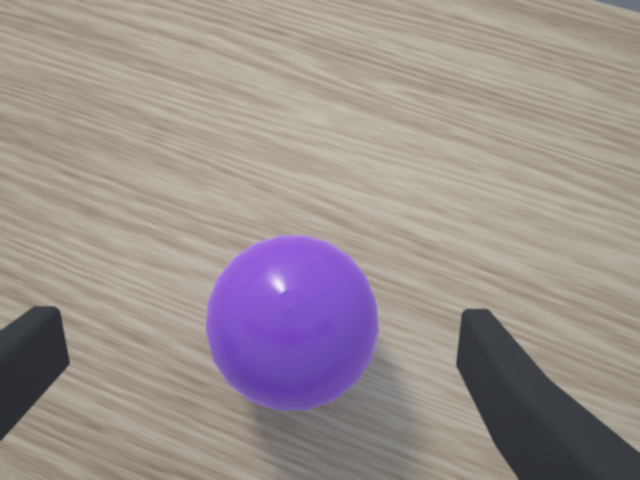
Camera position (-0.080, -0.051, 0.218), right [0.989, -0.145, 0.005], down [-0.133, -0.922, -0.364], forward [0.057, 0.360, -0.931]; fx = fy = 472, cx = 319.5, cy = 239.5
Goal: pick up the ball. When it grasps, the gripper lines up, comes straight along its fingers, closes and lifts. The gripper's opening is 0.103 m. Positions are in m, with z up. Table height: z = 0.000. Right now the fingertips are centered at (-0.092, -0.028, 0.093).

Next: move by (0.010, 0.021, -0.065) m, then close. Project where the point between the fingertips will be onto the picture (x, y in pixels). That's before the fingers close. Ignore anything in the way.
(298, 310)

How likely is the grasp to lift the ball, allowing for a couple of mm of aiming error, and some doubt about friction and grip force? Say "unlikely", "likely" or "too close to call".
likely
